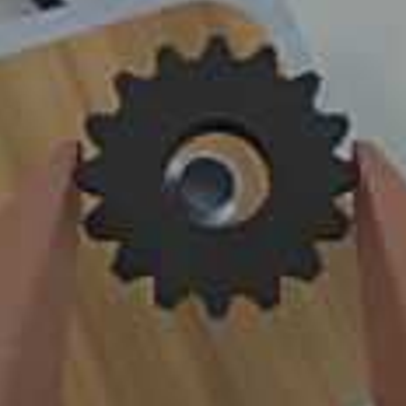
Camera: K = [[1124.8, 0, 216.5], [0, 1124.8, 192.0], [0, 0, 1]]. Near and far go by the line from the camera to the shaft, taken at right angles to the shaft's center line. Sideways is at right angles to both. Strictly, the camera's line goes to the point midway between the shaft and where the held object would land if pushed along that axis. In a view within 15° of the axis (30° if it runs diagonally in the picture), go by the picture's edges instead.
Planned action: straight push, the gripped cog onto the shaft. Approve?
Not yet. Swing the gripped cog's upper end 5° to the right and 15° away from the viewer, pivoting on its leading end. Move the gripped cog 0.0010 m to the left and 0.0018 m away from the viewer. Then guide it straight on.
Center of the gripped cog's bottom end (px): (217, 184)
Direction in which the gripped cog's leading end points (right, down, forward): [0.00, 0.16, 0.99]
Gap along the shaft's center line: 0.0055 m
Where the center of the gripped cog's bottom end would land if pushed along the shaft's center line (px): (208, 199)
